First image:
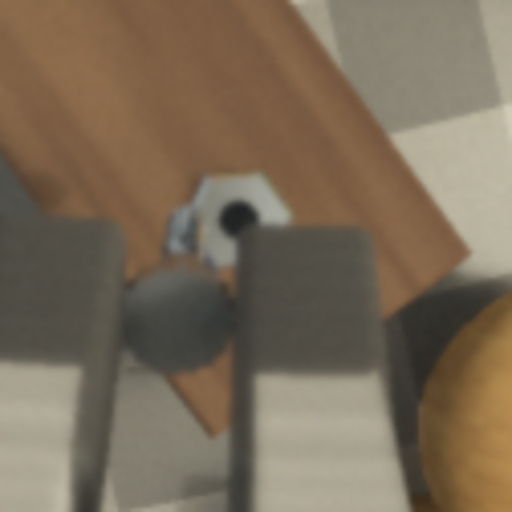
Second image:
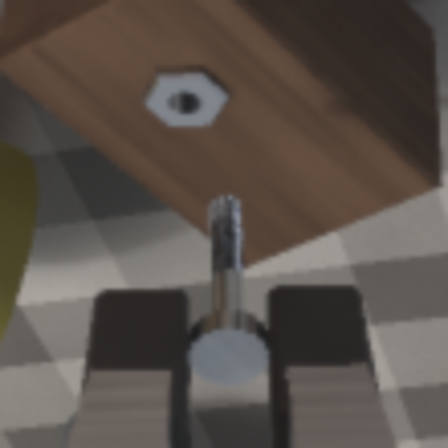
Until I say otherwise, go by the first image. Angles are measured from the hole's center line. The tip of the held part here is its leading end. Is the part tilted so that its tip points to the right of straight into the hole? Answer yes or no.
yes
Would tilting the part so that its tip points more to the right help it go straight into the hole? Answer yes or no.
no
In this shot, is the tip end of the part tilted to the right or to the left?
It's tilted to the right.
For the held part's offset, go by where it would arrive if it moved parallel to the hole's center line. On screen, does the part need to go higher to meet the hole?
No
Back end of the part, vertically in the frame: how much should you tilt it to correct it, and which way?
10.7°, up
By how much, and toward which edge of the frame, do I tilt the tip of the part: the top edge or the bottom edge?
10.7° toward the bottom edge
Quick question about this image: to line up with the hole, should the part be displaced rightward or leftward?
It should be displaced rightward.
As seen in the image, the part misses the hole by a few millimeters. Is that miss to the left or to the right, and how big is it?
To the left, 4.7 mm
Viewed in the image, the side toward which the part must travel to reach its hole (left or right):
Right
